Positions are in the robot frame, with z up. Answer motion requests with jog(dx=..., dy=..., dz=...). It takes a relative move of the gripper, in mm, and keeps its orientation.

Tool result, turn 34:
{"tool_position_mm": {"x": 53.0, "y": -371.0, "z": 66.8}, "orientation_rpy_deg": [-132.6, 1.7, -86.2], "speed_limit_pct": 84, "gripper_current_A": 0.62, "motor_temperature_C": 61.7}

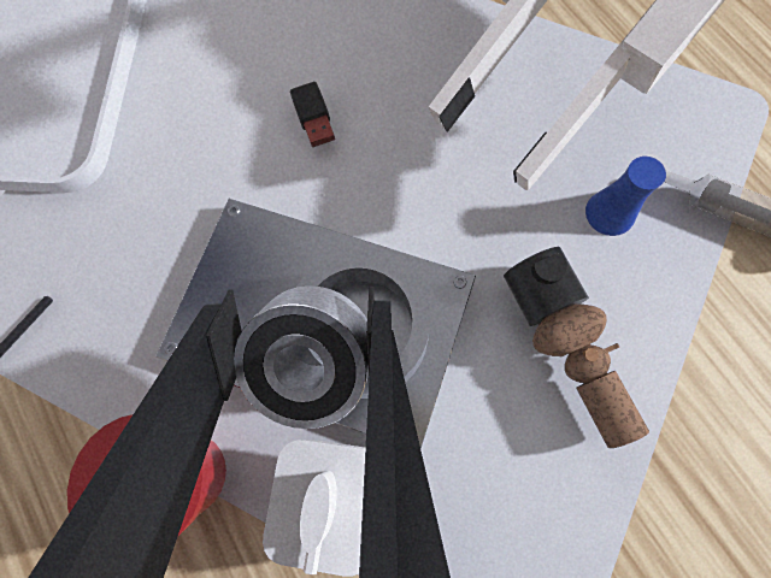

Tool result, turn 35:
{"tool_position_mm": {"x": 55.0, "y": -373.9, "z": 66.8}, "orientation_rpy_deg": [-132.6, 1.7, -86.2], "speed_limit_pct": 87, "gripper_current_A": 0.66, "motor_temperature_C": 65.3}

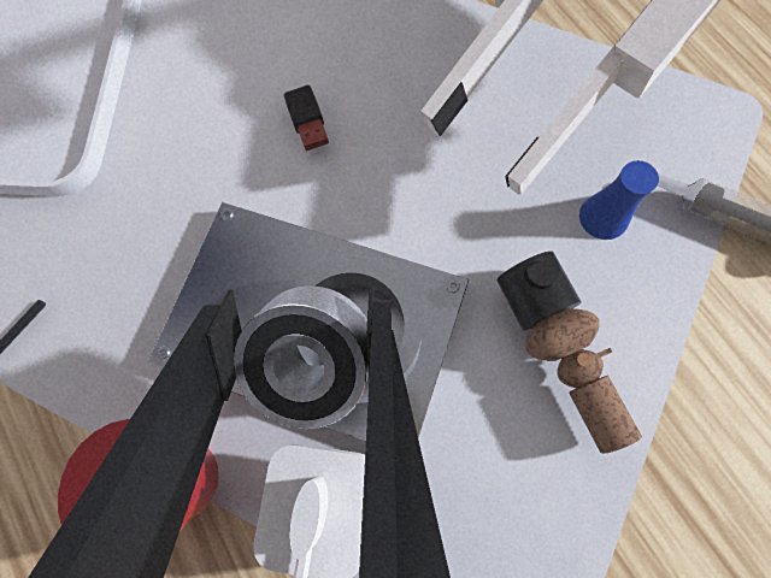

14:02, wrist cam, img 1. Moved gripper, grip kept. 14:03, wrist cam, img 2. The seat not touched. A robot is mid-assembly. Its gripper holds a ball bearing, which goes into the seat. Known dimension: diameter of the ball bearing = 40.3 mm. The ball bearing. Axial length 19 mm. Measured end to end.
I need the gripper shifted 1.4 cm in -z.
jog(dx=0.0, dy=0.0, dz=-14.0)

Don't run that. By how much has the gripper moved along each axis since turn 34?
{"x": 2.0, "y": -2.9, "z": 0.0}
